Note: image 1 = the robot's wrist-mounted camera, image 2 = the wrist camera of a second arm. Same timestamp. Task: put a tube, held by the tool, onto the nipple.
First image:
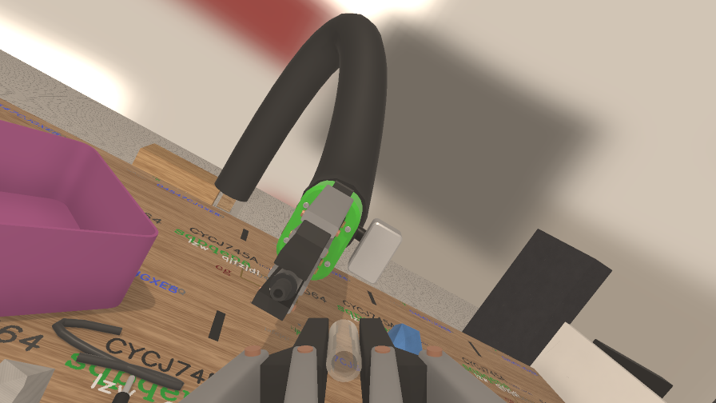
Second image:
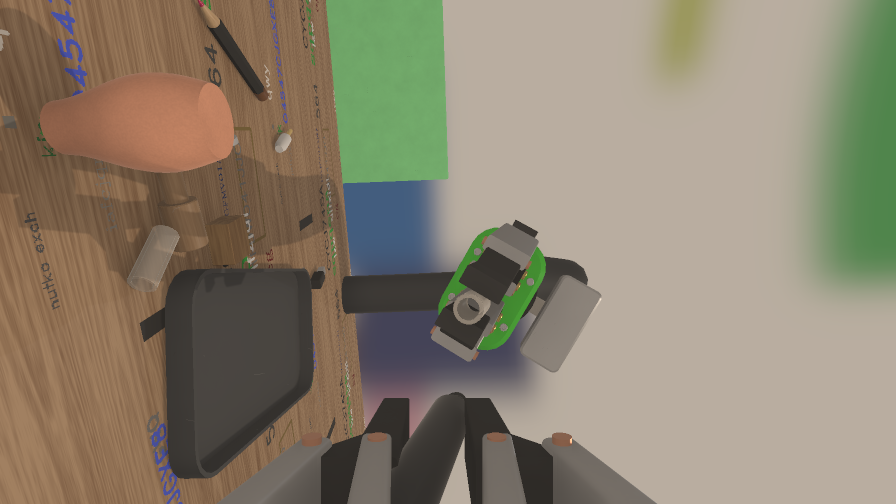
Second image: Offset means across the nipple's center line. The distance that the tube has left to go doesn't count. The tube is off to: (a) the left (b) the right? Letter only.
b

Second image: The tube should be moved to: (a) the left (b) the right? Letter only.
a

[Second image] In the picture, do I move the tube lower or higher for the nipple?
Move it lower in the picture.

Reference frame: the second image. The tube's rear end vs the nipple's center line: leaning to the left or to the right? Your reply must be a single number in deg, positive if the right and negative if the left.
0
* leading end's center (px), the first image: (343, 333)
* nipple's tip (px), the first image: (278, 293)
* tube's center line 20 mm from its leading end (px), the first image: (343, 351)
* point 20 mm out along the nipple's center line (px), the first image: (269, 304)
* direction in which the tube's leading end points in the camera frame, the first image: [-0.02, 0.01, 1.00]
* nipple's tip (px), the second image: (457, 401)
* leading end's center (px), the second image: (468, 309)
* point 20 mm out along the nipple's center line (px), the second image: (465, 386)
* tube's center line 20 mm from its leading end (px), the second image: (474, 304)
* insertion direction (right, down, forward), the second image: [-0.20, 0.00, -0.98]
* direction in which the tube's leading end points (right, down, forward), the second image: [-0.20, 0.00, -0.98]
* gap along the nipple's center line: 11.7 mm
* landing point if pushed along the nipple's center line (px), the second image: (464, 312)
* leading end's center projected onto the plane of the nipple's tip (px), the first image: (343, 325)

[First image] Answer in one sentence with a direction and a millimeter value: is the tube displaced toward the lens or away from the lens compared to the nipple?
It is displaced 5.1 mm away from the lens.

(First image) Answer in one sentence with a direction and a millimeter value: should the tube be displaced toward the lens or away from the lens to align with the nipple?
It should be displaced 5.1 mm toward the lens.
